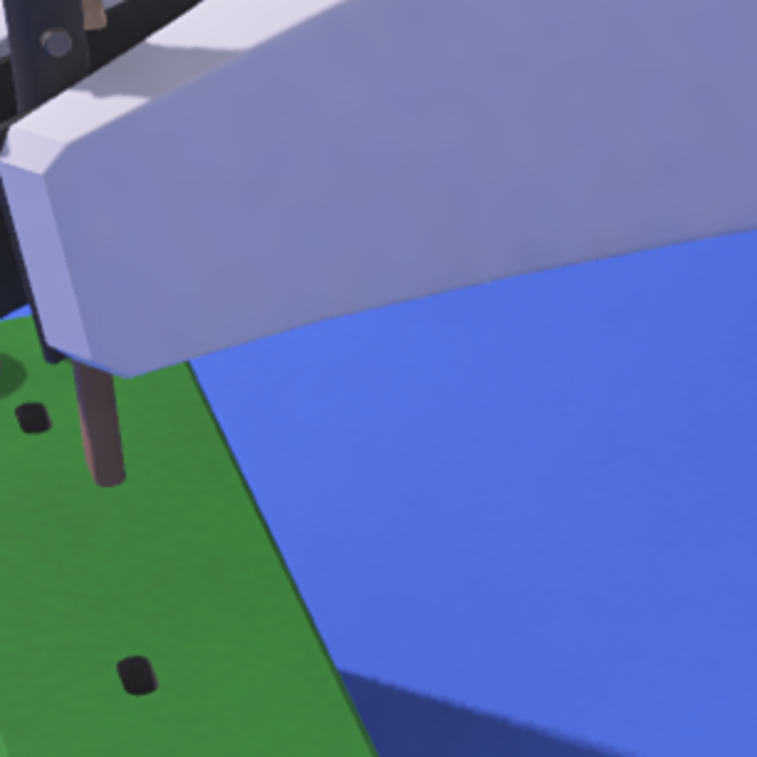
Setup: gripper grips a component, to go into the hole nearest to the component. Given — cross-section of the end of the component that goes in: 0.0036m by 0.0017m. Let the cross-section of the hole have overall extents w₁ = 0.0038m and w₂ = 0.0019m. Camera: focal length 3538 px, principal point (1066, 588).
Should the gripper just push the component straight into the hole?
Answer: Yes. It's lined up and straight, so guide it straight in.
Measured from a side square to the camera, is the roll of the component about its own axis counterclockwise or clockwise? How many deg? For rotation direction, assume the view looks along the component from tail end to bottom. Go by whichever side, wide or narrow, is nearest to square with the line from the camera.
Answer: Counterclockwise, 8°
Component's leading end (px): (106, 470)
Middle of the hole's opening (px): (137, 675)
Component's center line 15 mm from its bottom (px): (72, 221)
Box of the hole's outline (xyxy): [115, 655, 159, 695]
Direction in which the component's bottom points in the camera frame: [-0.04, 0.82, 0.57]
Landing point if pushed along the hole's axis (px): (137, 676)
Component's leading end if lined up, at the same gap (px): (106, 469)
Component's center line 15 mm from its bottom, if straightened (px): (68, 222)
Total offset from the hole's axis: 0.0 mm
